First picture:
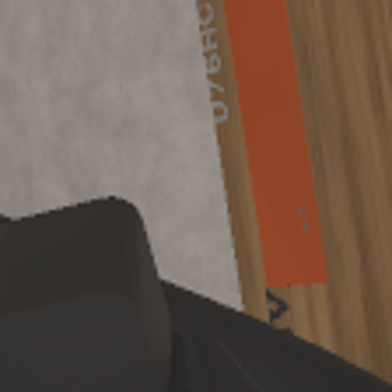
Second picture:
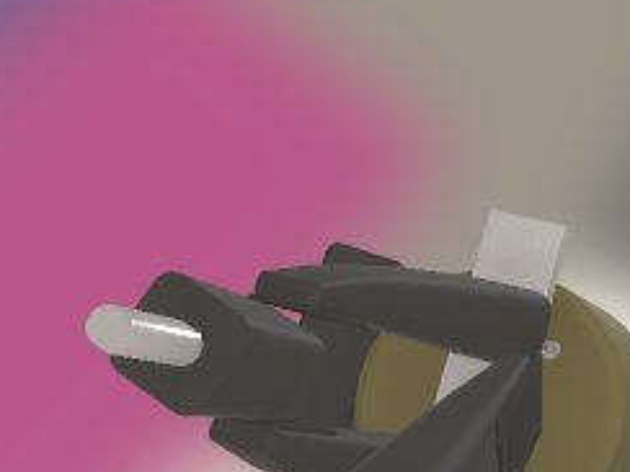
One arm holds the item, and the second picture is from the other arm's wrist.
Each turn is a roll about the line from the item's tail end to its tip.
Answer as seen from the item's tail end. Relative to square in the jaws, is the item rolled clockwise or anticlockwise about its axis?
anticlockwise
